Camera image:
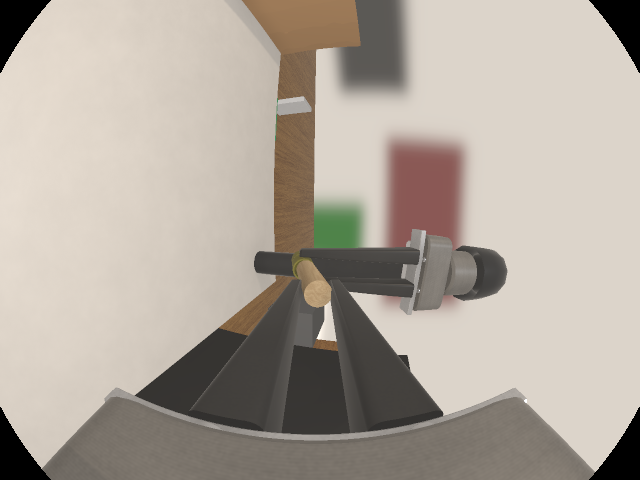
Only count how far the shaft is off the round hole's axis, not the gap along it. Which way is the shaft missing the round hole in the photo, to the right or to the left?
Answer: It's missing it to the right.
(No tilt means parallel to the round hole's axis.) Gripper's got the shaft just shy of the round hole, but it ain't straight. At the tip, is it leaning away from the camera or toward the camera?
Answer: Away
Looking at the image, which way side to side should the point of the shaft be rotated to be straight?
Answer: Right
